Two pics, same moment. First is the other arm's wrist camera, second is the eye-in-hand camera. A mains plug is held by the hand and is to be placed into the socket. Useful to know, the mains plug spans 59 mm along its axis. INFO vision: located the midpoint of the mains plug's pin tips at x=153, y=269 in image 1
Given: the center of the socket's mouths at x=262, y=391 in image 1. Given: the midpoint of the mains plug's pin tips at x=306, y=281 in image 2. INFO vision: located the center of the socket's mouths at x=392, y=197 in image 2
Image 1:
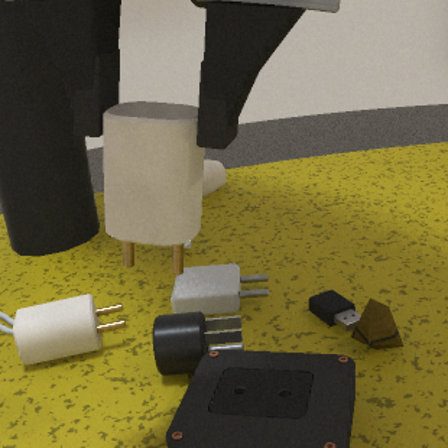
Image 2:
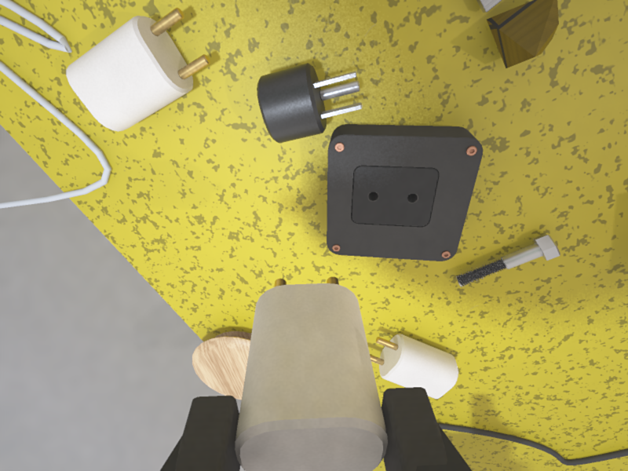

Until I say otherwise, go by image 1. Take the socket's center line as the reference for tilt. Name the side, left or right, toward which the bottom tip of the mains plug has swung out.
left
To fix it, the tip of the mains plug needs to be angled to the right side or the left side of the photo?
It needs to be angled to the right side.
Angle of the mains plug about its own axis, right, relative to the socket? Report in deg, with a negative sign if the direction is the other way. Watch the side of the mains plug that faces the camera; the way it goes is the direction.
0.2
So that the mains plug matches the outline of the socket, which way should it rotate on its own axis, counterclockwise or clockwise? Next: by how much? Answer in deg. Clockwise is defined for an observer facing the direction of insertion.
Clockwise, 0.2°
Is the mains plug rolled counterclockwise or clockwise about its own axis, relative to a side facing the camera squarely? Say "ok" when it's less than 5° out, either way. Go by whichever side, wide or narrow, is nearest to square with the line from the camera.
Clockwise
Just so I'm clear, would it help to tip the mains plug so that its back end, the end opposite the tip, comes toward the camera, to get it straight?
No
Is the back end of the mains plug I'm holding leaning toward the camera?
Yes.
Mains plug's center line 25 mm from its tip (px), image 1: x=153, y=205
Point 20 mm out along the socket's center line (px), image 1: x=258, y=351
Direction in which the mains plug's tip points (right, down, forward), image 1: [-0.10, 0.82, 0.57]
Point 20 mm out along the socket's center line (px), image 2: x=396, y=217
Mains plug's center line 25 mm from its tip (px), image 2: x=308, y=334
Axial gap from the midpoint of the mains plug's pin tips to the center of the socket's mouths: 59.0 mm
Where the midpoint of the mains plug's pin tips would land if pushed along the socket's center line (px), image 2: x=322, y=207
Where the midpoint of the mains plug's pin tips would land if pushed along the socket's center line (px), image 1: x=176, y=397
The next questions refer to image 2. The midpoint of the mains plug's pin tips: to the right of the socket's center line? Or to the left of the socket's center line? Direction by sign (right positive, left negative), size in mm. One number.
-35.0
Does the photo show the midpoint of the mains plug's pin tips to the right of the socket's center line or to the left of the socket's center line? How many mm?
Left, 35.0 mm
